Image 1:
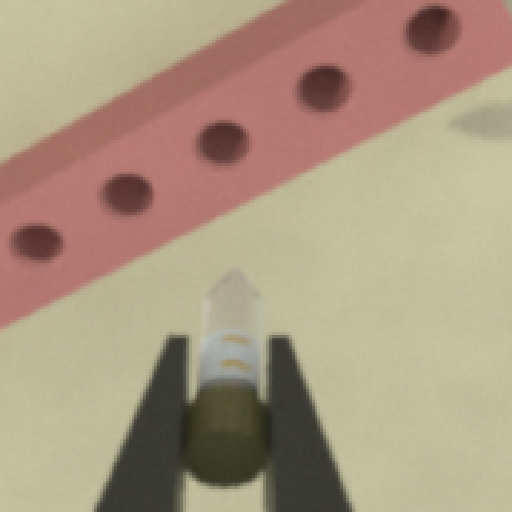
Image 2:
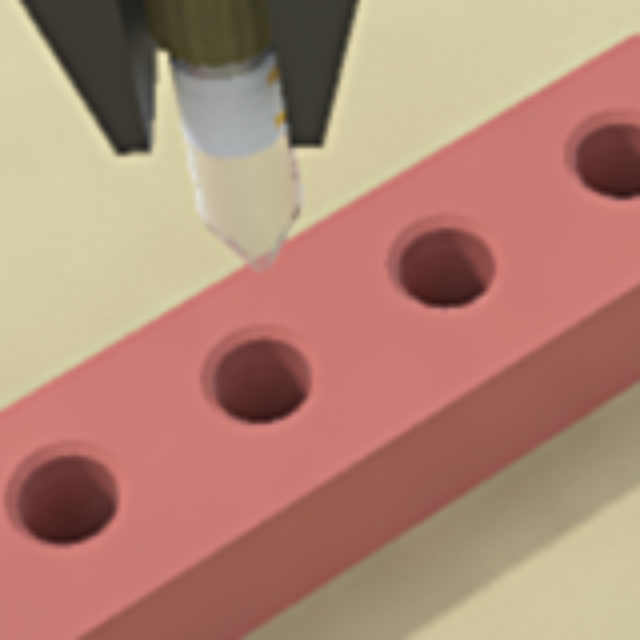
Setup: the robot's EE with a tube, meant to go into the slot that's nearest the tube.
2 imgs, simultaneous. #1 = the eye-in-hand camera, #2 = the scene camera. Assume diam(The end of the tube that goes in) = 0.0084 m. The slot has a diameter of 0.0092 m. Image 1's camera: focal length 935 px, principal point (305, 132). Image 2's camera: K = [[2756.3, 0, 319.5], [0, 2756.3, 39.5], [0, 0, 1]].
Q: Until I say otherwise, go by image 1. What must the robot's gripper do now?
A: Swing the tube's tail end 3.4° away from the camera, pivoting on its leading end. Shift the tube 2.4 mm left and 5.9 mm toward the camera. Then push it straight in.
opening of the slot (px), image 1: (224, 146)
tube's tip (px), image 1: (235, 273)
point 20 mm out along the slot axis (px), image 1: (221, 217)
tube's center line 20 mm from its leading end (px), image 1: (230, 364)
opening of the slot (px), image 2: (261, 375)
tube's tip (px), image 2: (261, 260)
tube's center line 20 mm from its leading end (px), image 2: (232, 97)
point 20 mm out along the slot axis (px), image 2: (241, 246)
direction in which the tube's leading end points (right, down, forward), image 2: [0.10, 0.68, 0.73]
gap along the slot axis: 26.3 mm
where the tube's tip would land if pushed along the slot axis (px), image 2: (286, 430)
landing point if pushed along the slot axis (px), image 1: (237, 174)
